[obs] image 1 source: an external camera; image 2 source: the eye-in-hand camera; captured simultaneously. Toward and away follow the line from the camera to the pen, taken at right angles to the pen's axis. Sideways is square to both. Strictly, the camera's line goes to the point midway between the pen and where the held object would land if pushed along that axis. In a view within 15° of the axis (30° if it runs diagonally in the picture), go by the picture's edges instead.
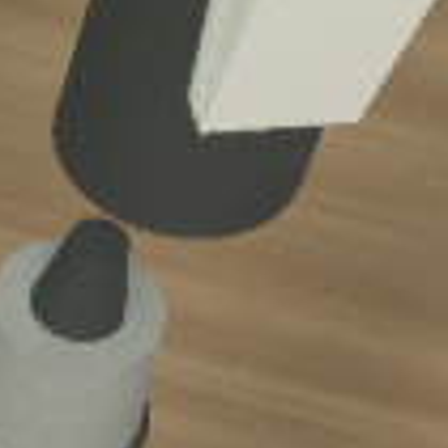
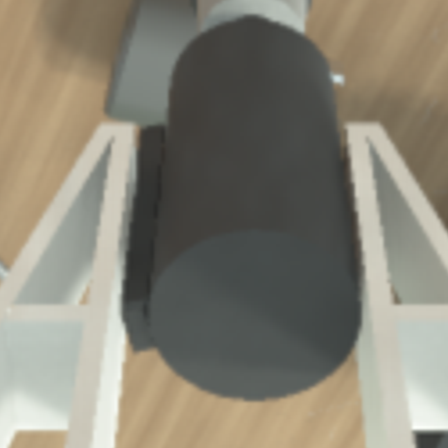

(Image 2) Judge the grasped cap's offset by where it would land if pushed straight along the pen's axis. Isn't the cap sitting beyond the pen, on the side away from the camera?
No

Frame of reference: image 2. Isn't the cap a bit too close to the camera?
Yes
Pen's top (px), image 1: (99, 239)
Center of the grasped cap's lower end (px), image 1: (178, 146)
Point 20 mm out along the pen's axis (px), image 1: (162, 50)
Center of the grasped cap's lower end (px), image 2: (251, 89)
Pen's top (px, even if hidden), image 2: (252, 71)
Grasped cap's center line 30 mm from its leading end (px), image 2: (254, 272)
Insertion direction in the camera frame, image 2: [0.00, -0.41, 0.91]
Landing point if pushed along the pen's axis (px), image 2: (250, 45)
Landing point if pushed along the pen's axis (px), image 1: (147, 235)
